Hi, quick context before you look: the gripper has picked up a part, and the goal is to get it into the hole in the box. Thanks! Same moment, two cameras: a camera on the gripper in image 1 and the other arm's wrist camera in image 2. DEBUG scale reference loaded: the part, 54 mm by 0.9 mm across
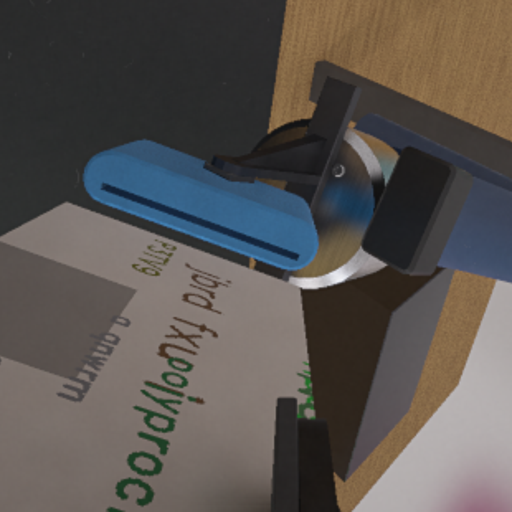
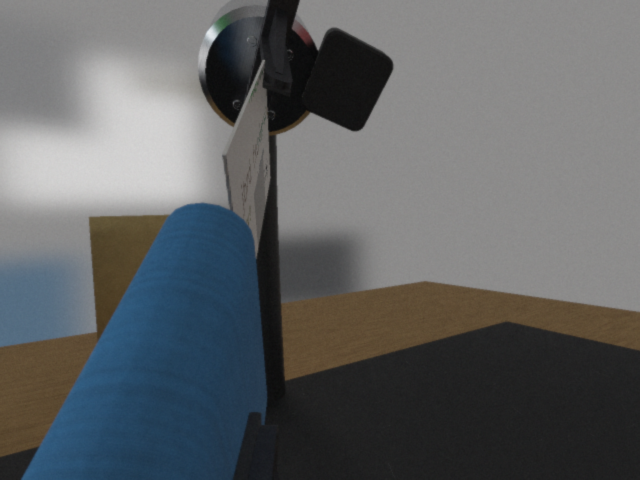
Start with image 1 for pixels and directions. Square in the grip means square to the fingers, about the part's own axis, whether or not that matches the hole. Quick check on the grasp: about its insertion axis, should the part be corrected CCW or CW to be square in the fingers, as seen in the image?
CCW
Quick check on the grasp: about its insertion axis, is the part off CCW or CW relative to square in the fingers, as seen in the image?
CW
